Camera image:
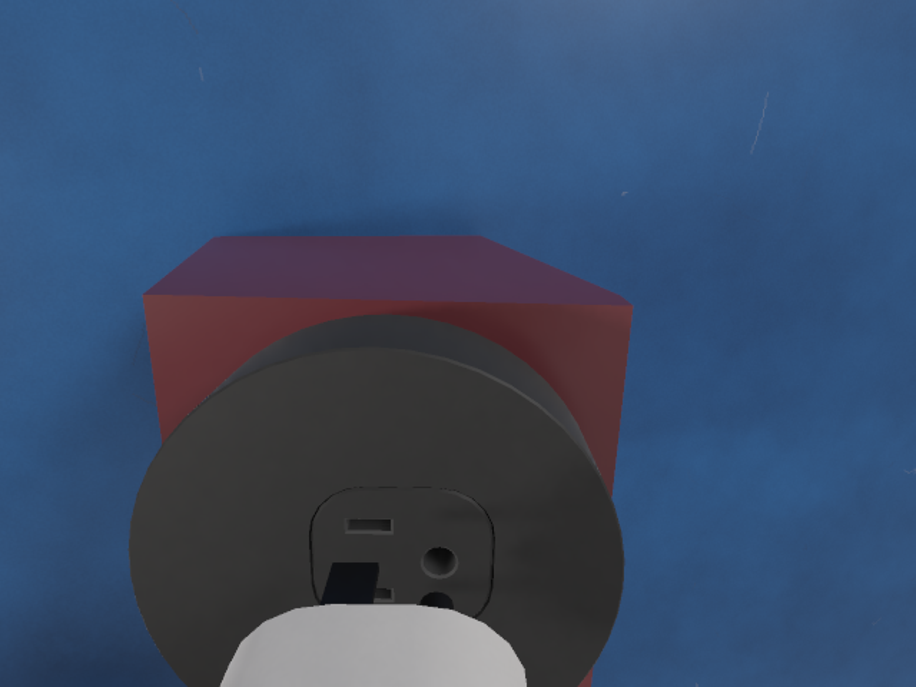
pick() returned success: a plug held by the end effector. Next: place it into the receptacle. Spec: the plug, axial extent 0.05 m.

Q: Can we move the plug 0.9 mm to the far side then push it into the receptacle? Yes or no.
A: No. Tilt the plug's rear end 2° to the near side, pivoting on its tip. Then make that move, and push it straight in.
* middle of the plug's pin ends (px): (394, 602)
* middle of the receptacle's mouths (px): (402, 562)
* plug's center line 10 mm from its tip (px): (386, 661)
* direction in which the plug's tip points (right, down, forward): [0.00, -0.32, 0.95]
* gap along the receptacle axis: 10.2 mm
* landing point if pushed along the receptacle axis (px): (401, 556)
